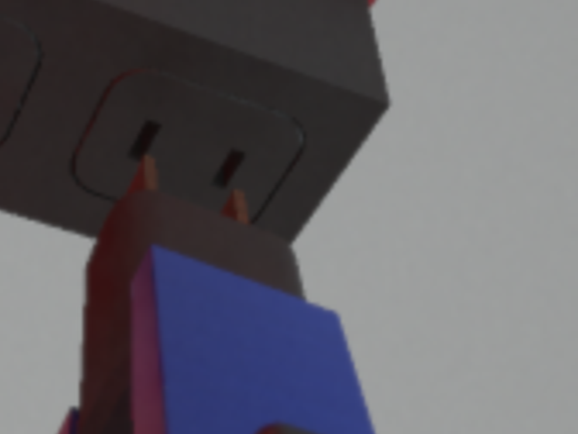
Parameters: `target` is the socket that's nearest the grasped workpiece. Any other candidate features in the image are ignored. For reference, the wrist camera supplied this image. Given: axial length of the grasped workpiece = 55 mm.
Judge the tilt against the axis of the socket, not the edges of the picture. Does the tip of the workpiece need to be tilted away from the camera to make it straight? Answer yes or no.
no
